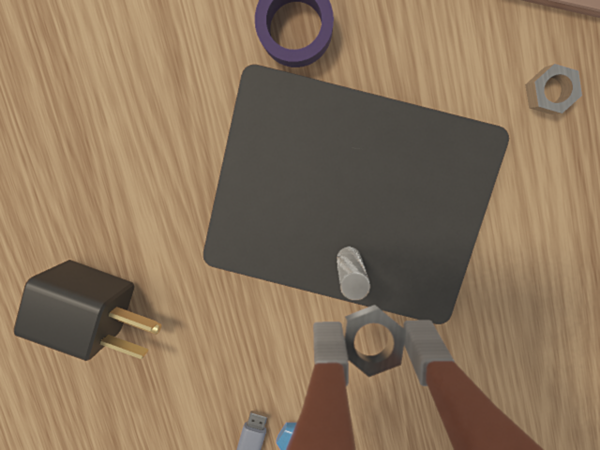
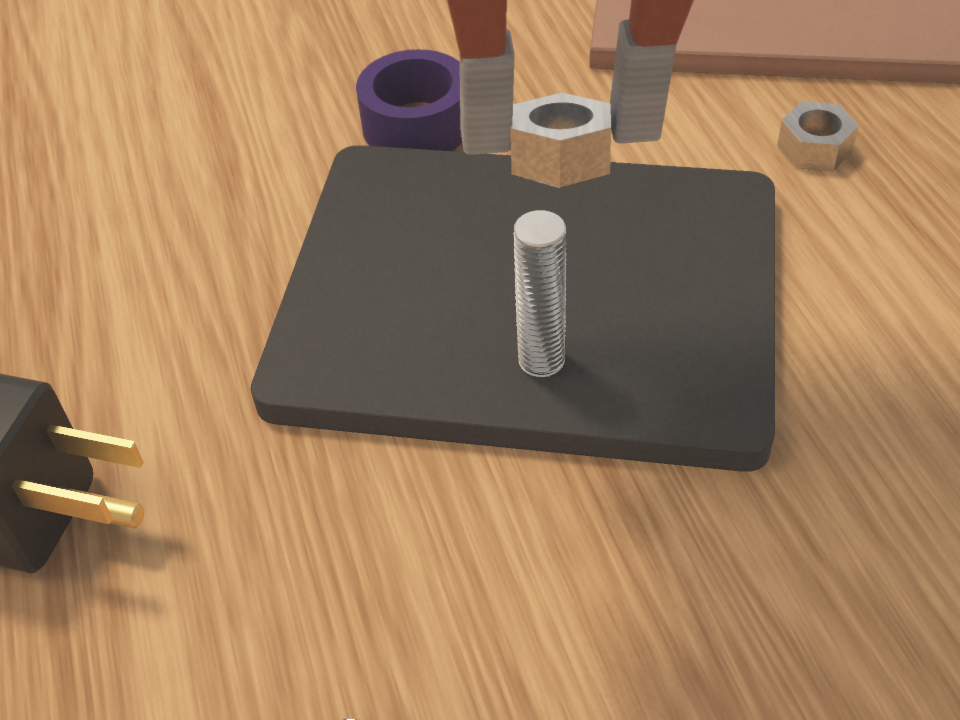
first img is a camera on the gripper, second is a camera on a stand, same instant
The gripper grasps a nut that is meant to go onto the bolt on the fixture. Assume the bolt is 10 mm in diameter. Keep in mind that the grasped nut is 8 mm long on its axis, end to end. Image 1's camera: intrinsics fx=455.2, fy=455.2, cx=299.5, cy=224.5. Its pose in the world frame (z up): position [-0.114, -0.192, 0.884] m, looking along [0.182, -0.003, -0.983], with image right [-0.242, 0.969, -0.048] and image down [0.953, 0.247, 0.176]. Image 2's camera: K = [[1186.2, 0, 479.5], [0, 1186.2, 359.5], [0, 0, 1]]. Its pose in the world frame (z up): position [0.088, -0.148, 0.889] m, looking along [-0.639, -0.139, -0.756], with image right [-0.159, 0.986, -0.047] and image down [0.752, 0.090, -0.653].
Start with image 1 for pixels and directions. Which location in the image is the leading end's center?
(369, 336)
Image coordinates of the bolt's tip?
(355, 286)
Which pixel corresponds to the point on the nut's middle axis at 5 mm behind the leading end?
(372, 340)
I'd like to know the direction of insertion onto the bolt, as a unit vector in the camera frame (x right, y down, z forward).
[0.05, -0.18, 0.98]
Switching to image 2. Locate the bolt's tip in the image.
(539, 226)
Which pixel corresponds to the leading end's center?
(561, 163)
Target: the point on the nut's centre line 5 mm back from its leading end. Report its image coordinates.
(561, 135)
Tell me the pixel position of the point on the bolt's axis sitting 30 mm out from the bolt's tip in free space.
(538, 93)
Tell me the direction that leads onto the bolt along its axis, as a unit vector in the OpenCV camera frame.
[0.05, 0.65, 0.76]
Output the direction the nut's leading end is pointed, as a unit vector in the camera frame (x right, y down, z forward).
[0.04, 0.81, 0.58]
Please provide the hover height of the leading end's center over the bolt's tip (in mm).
21 mm
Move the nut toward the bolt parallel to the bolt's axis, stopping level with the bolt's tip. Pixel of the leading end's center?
(560, 255)
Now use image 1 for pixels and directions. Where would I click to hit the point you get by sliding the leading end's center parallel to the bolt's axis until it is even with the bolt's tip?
(363, 309)
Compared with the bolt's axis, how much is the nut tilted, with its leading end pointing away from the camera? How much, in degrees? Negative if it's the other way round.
13
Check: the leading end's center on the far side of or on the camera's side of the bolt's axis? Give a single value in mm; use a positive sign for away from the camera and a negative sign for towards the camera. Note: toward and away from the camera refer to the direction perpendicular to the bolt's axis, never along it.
8
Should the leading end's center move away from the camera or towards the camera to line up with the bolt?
Towards
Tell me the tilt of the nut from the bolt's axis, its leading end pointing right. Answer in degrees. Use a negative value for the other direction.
-5
